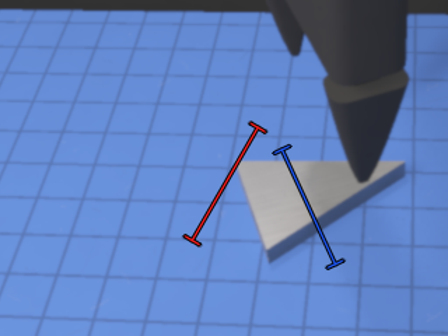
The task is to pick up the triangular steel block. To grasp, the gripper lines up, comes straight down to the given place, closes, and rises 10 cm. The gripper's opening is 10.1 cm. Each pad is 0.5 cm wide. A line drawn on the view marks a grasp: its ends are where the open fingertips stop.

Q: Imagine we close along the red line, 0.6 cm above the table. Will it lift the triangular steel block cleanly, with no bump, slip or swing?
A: No.
